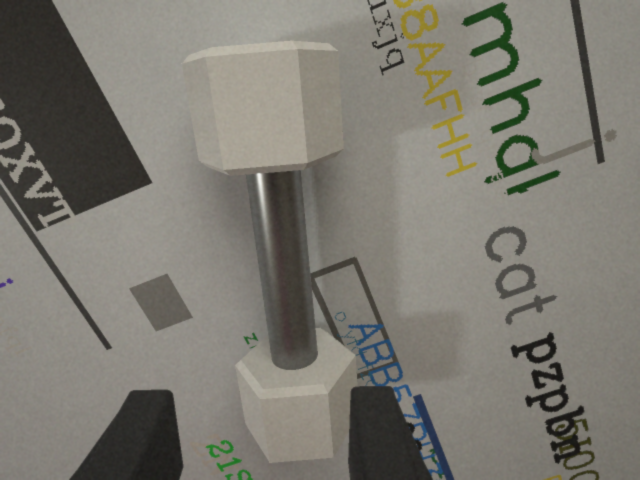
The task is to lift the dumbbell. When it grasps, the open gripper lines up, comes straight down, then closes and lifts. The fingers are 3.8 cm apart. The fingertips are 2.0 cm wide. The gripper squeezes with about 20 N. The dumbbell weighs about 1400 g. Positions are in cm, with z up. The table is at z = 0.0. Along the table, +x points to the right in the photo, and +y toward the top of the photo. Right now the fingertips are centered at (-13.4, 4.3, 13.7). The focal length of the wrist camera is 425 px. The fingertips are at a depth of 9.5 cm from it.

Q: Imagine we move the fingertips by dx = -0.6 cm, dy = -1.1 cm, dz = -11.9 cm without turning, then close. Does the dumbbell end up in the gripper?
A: Yes

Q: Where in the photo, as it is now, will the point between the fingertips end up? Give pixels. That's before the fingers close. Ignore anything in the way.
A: (276, 263)
